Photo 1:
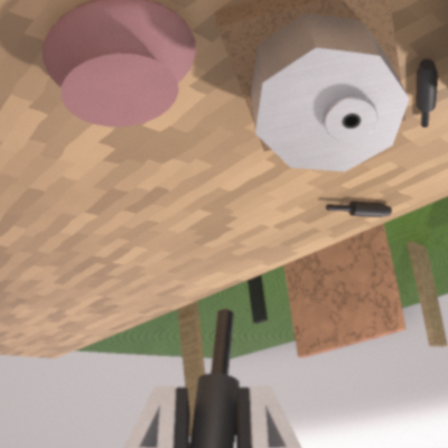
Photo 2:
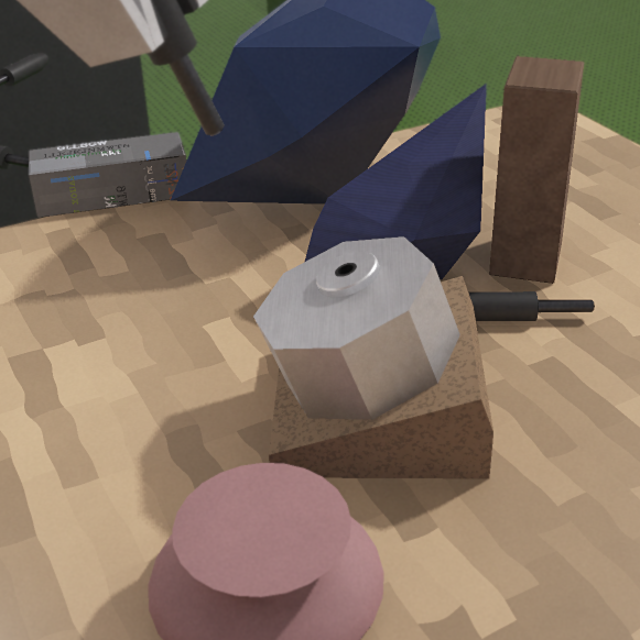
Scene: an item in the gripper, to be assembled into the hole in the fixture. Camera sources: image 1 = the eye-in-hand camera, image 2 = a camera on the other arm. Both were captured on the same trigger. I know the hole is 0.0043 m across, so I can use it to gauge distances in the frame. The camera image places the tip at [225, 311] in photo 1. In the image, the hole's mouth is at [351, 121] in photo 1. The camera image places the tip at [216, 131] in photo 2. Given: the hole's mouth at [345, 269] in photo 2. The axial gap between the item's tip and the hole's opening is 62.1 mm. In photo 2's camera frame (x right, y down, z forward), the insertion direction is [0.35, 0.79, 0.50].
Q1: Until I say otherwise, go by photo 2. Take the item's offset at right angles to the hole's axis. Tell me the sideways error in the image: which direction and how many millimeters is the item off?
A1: Left, 13.8 mm
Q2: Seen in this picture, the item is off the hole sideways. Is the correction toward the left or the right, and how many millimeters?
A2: Toward the right, 13.8 mm
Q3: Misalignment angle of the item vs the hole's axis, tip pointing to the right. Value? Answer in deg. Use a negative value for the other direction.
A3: 2.0
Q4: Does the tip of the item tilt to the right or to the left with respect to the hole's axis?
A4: Right
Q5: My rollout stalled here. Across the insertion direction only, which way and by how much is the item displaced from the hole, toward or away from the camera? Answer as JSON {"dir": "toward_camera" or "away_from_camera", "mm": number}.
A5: {"dir": "toward_camera", "mm": 38.0}
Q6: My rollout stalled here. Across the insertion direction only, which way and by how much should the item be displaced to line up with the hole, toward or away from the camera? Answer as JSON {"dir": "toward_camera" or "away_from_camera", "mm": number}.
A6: {"dir": "away_from_camera", "mm": 38.0}
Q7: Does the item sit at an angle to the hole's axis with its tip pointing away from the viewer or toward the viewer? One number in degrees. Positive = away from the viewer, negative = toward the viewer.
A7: 5.4
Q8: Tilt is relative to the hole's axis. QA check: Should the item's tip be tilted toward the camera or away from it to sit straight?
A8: The tip should be tilted 5.4° toward the camera.
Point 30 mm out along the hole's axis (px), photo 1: [372, 188]
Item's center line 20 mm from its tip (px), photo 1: [217, 390]
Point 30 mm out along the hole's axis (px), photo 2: [303, 172]
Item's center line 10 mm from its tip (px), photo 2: [193, 88]
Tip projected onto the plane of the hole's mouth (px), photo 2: [327, 368]
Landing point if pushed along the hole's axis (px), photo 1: [222, 142]
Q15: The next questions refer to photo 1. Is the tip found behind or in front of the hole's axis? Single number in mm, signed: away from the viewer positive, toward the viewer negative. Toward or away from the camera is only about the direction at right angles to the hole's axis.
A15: 0.6
